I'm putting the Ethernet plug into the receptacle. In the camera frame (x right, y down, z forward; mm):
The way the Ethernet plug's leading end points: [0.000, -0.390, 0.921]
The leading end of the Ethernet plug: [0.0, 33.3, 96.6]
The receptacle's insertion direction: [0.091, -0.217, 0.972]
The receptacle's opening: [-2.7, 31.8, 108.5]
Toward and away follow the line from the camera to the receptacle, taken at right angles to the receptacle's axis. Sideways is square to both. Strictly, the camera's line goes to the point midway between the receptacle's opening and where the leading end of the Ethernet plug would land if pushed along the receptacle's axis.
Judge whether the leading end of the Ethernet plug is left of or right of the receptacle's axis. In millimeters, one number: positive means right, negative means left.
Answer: 3.5

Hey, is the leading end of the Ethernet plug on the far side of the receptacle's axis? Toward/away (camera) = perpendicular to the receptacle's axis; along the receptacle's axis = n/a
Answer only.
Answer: No

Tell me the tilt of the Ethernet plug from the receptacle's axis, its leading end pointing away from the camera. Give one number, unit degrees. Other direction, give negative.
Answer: -9

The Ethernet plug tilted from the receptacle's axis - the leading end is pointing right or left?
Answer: Left
